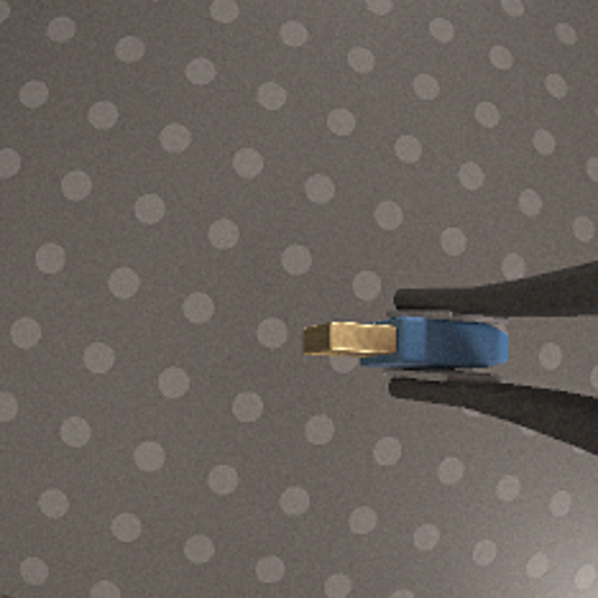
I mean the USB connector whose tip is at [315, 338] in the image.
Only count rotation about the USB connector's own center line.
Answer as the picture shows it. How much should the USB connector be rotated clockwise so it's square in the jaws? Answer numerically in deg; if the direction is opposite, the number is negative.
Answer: 6.0
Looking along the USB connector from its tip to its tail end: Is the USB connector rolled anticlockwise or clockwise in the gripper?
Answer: anticlockwise
